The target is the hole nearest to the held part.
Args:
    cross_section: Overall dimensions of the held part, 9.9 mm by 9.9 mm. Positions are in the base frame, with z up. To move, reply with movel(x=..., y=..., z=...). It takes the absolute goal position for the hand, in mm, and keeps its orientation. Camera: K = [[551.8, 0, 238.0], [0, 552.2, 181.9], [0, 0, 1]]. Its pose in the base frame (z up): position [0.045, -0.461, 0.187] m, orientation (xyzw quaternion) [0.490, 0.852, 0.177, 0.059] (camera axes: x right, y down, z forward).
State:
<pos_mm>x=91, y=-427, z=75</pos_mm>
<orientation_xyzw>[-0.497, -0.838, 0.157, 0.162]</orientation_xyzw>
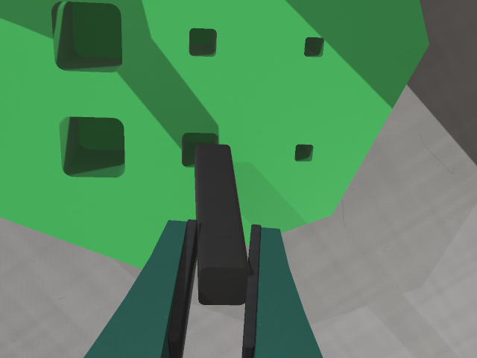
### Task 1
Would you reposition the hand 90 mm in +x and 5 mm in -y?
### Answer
movel(x=181, y=-432, z=75)
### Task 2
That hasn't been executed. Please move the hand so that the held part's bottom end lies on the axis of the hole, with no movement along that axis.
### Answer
movel(x=92, y=-431, z=75)
